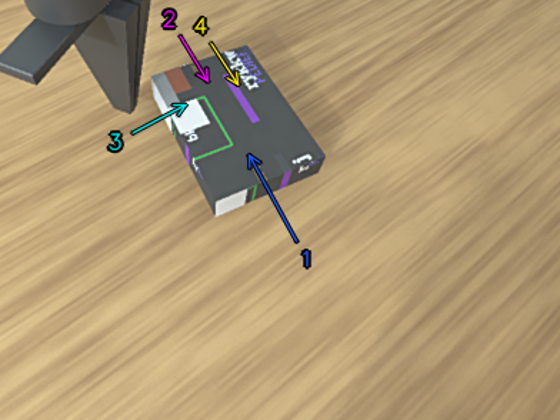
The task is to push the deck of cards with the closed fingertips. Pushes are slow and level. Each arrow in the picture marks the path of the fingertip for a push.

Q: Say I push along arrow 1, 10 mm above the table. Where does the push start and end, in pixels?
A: From (296, 241) to (249, 155)

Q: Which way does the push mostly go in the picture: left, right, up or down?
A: up

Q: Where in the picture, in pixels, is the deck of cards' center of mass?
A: (232, 123)

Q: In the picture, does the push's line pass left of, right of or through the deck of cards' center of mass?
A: Through it

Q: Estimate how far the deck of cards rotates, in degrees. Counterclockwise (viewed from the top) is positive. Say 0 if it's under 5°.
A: 0
